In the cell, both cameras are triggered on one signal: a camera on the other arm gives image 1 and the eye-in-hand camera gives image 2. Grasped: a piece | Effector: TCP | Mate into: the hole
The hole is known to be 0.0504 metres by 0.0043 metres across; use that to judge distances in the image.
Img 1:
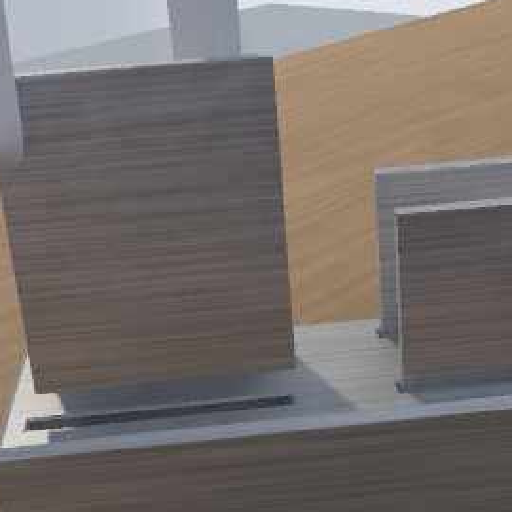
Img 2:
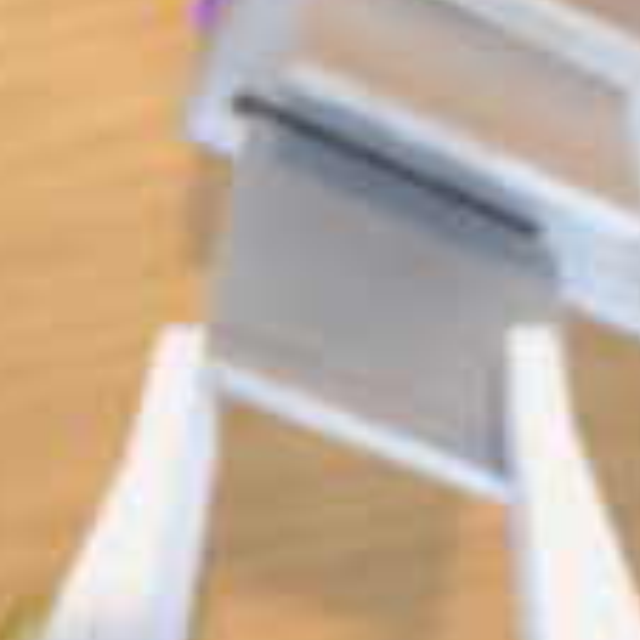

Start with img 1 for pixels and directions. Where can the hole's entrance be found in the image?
[160, 411]
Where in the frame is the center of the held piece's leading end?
[166, 378]
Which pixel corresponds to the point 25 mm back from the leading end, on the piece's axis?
[151, 256]
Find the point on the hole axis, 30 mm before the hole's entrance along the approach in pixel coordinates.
[141, 265]
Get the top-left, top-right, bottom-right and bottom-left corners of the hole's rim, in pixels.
[28, 419], [290, 392], [292, 403], [26, 430]
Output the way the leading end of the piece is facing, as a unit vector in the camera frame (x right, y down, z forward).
[0.06, 0.92, 0.40]
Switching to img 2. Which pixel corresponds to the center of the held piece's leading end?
[404, 191]
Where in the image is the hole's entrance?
[389, 173]
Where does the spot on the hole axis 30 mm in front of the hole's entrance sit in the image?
[382, 282]
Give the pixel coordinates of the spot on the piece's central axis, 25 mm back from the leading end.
[400, 284]
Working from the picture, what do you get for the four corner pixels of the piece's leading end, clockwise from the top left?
[253, 112], [557, 248], [546, 265], [244, 130]
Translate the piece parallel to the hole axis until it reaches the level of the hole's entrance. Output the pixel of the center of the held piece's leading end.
[405, 170]
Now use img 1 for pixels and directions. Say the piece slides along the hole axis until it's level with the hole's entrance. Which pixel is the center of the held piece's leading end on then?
[170, 406]
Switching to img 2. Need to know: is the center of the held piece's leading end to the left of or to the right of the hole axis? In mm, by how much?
right, 2 mm
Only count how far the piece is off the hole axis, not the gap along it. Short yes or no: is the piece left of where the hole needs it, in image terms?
No
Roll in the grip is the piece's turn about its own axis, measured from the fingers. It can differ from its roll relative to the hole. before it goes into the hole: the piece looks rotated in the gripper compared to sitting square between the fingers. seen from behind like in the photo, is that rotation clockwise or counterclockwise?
clockwise
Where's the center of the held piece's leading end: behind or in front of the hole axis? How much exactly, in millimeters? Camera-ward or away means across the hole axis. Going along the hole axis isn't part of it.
in front, 1 mm
